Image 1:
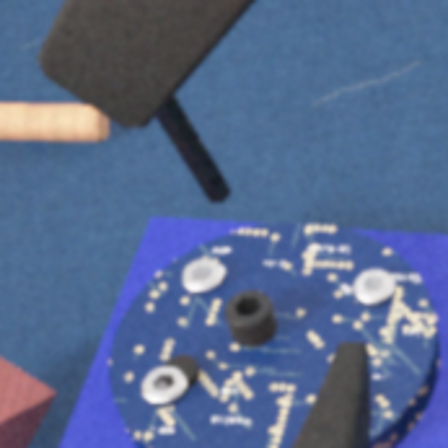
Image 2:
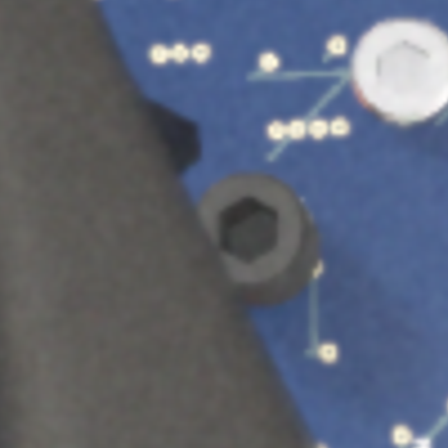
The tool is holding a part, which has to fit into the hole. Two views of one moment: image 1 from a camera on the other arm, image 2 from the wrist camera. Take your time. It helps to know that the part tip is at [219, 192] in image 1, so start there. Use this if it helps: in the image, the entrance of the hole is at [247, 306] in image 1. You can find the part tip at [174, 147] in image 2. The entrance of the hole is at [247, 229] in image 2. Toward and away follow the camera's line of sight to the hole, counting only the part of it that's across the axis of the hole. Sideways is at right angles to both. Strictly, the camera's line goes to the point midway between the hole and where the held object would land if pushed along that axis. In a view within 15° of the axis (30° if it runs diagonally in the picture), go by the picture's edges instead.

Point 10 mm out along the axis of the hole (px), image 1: [235, 264]
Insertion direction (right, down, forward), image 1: [0.01, 0.64, 0.77]
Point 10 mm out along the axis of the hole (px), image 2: [220, 194]
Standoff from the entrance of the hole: 25 mm
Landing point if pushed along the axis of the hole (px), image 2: [248, 241]
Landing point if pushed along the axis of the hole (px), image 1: [252, 306]
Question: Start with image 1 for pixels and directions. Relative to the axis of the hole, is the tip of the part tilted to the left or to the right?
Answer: Right
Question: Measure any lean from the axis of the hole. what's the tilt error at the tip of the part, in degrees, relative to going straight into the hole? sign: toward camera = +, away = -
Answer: -14°
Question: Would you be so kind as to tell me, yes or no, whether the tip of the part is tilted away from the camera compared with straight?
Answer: Yes
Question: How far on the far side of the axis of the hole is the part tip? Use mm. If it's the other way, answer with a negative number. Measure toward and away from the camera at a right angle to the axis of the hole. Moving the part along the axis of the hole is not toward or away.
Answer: 0
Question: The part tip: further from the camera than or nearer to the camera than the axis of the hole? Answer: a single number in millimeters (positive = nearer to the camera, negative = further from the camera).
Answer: 0
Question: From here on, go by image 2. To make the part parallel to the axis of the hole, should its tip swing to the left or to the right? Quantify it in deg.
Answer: Can't tell exactly from this view: probably between 39 degrees left and 2 degrees left. A closer look or another angle would help.
